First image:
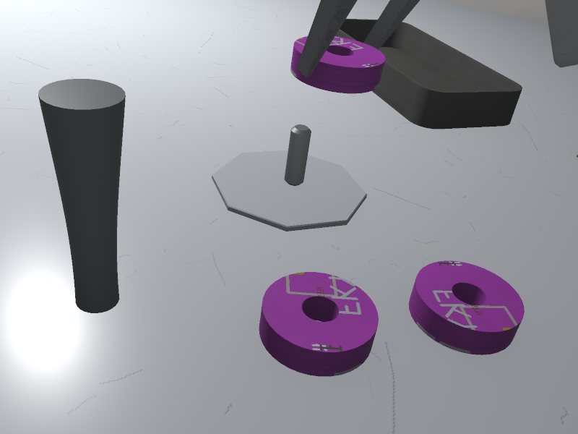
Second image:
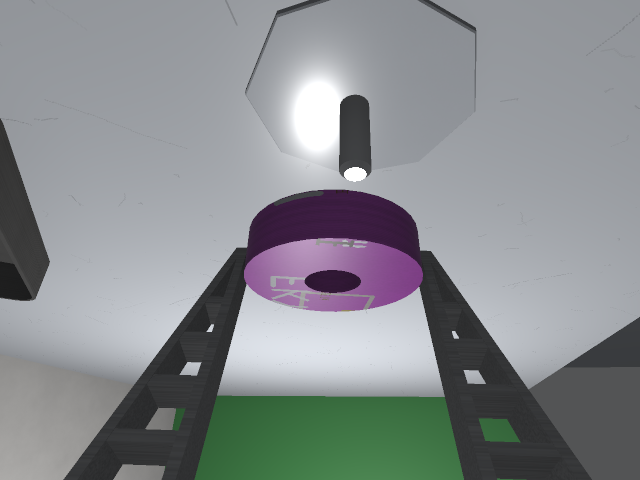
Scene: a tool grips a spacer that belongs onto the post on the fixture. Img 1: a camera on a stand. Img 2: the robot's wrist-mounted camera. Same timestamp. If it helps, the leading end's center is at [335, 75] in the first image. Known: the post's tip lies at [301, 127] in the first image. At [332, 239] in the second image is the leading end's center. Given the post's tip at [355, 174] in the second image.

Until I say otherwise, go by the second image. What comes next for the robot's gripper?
Move the spacer 7.6 mm to the right and 12.4 mm further from the camera. Then guide it straight on.
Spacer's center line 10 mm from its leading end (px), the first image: [338, 58]
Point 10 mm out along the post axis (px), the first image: [303, 111]
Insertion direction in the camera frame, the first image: [-0.12, 0.84, 0.53]
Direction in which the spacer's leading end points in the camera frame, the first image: [-0.13, 0.82, 0.56]
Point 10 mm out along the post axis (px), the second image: [355, 196]
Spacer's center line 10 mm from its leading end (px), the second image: [332, 268]
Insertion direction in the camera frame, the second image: [0.03, -0.88, 0.48]
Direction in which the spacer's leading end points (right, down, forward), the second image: [0.02, -0.87, 0.50]
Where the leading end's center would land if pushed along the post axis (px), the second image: [334, 152]
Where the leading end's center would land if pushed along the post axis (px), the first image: [325, 131]
